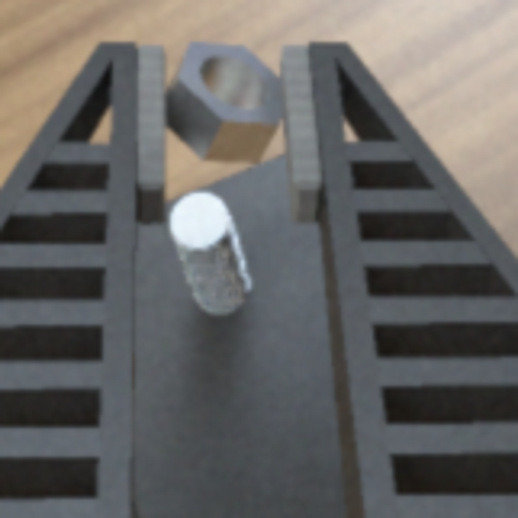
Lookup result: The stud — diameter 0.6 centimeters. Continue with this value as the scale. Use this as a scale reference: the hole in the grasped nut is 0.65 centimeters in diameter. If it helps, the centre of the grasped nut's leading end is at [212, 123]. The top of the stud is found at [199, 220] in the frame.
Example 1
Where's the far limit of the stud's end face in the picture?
[191, 192]

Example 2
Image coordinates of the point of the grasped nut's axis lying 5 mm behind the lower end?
[234, 82]

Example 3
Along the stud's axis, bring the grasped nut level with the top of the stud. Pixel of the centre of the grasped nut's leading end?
[233, 200]

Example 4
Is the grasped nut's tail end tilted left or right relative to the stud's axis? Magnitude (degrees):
Right, 34°

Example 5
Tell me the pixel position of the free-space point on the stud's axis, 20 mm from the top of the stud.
[168, 124]

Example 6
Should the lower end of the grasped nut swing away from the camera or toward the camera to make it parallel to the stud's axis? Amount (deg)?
Away, 14°

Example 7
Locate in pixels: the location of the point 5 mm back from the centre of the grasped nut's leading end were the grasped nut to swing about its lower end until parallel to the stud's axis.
[205, 97]

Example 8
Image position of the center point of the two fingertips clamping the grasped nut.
[222, 62]

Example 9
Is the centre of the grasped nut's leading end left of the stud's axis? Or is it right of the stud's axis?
Right

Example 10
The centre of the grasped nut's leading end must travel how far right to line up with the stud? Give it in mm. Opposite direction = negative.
-3.7

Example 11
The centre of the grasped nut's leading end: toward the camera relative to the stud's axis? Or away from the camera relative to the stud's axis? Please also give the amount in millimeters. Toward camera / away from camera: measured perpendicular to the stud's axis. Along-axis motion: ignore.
Away, 0.9 mm

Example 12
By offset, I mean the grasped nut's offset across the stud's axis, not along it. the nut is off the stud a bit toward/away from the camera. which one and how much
away, 0.9 mm

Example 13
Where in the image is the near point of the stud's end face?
[207, 247]
